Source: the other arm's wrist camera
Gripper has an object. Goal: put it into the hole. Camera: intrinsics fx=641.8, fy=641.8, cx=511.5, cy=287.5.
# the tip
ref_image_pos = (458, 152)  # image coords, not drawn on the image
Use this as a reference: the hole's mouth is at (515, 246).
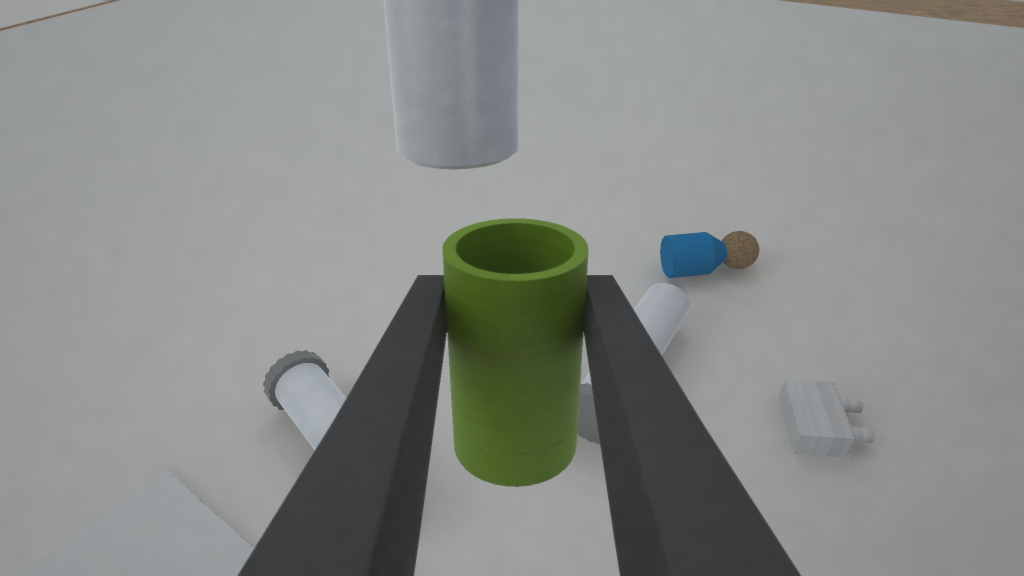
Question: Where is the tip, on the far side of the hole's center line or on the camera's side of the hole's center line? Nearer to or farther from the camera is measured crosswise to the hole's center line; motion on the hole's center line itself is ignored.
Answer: far side

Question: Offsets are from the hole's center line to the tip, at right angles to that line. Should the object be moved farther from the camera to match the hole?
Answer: No

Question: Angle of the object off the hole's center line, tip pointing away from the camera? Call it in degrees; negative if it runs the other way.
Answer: 0.0
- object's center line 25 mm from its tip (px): (452, 22)
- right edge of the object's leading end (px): (512, 151)
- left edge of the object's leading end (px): (404, 152)
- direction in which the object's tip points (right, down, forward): [0.00, 0.88, 0.48]
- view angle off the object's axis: 73.3 deg

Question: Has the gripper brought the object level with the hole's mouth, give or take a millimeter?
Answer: no
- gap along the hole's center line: 19.3 mm
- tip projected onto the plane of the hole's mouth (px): (461, 237)
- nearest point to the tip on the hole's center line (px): (515, 159)
